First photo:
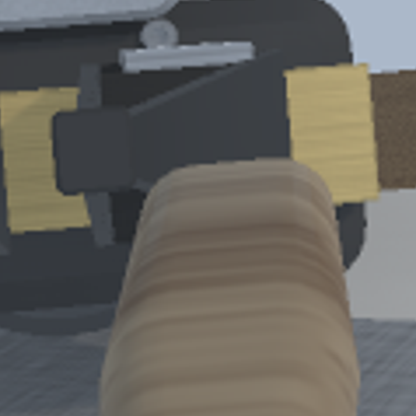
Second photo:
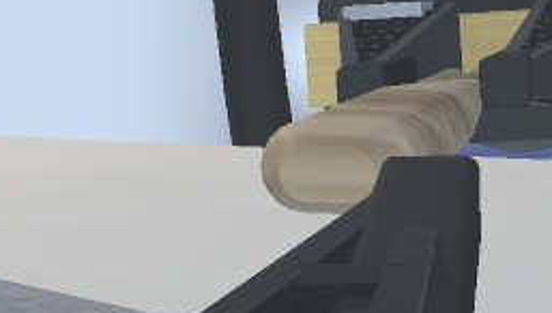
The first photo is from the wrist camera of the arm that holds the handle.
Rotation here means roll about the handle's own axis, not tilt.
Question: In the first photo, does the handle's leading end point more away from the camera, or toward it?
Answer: away
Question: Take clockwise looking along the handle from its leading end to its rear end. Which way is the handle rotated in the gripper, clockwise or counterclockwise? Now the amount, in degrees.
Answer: 5° clockwise
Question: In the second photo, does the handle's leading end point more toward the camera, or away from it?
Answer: toward
